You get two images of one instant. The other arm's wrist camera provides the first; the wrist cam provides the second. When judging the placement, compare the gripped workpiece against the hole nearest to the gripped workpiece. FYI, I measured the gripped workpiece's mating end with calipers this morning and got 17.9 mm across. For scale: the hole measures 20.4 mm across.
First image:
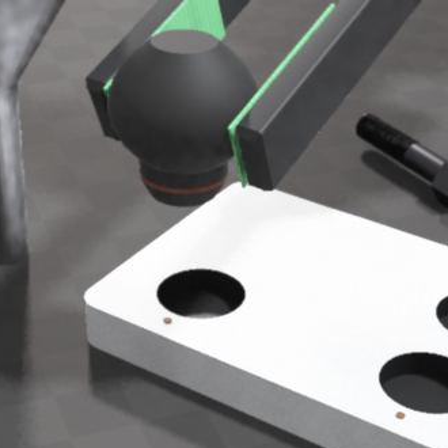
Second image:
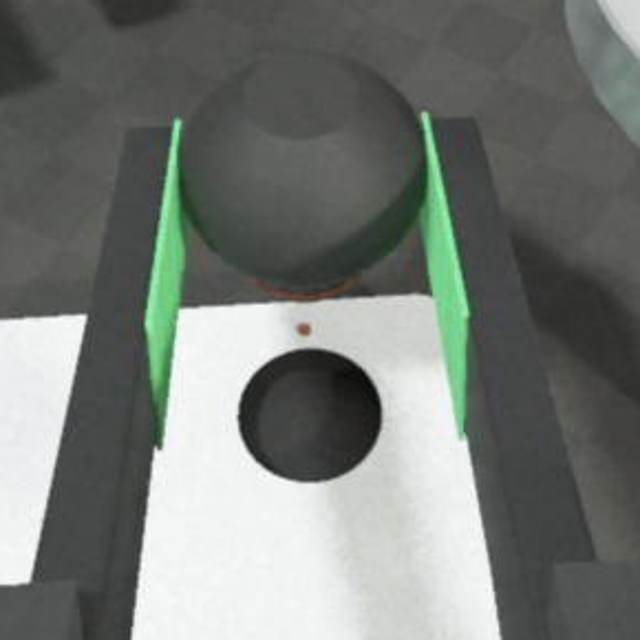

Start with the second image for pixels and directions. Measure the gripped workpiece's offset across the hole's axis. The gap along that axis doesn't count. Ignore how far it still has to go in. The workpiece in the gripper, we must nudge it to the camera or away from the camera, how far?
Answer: To the camera, 6.1 mm.
